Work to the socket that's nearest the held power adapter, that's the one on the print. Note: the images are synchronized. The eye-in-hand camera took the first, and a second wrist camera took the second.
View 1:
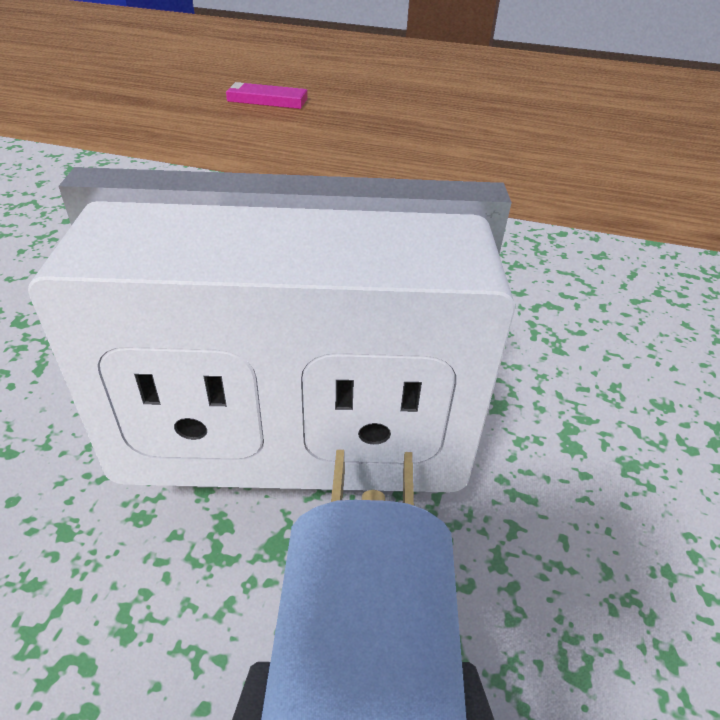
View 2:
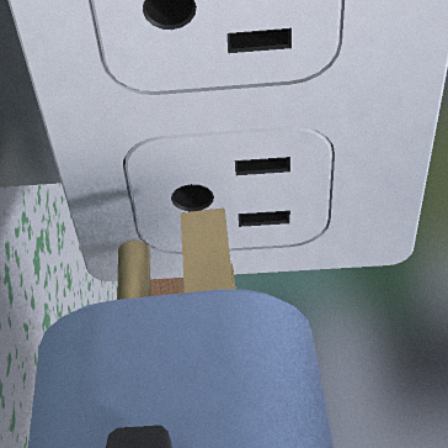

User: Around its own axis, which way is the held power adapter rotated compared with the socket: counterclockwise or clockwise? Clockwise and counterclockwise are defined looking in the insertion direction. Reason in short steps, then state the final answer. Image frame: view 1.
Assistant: Across its tip, its midline runs from [337, 475] to [410, 478]
Matched to the socket, that would run from [337, 474] to [410, 479]
So it's rolled about 2° counterclockwise
Answer: Counterclockwise

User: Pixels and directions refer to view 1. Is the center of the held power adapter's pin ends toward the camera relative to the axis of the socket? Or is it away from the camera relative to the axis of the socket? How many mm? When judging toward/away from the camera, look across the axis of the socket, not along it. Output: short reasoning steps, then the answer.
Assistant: View 1: tip at [373, 477], socket at [376, 414]
View 2: tip at [173, 243], socket at [230, 195]
Let g be the gap along the axis, d the offset away from view 1's camera, and s the offset to the right in view 1
s ≈ -0.7 mm
In view 1 it looks 12.2 mm out along the axis: 0.74 g + 0.68 d = 12.2
In view 2 it looks -9.0 mm across the axis (right is positive): -1.0 d + 0.06 s = -9.0
Solving: g = 8.3 mm, d = 9.0 mm
Answer: Away, 9.0 mm

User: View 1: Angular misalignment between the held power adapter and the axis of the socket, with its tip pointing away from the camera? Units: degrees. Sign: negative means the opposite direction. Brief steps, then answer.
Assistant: If it were straight, the held power adapter would be seen about 53° from end-on
It's seen about 52° from end-on
Its back end leans 53 - 52 = 1° toward the camera, so its tip points away from the camera
Answer: 1
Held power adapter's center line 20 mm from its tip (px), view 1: [370, 570]
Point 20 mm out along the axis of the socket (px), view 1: [378, 500]
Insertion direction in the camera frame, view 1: [0.00, -0.68, 0.74]
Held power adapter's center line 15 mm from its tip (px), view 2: [176, 334]
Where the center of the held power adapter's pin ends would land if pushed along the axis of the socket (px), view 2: [172, 199]
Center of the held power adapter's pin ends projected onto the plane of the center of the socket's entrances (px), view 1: [373, 443]

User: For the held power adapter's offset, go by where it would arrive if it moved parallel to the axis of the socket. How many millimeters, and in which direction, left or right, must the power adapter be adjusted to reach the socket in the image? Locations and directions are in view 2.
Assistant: 9.0 mm, right

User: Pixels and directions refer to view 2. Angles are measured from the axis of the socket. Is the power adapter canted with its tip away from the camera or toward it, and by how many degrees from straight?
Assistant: Tip away from the camera, 3°
